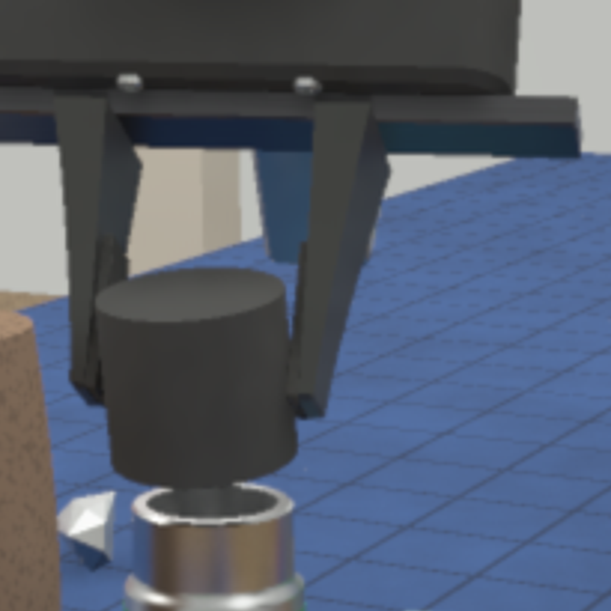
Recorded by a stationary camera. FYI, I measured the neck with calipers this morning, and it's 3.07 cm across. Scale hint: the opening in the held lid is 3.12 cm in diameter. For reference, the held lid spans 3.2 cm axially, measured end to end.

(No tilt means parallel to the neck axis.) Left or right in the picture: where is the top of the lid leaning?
Left

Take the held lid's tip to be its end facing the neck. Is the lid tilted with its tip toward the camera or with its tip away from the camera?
It's tilted 6° with its tip away from the camera.

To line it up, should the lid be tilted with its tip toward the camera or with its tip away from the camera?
Tilt it 6° with its tip toward the camera.

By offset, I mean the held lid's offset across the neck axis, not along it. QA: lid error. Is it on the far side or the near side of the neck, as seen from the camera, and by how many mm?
Near side, 7 mm

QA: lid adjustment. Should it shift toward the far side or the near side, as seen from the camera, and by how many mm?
Far side, 7 mm

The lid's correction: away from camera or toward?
Away from the camera.

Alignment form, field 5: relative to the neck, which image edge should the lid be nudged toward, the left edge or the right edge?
Right edge
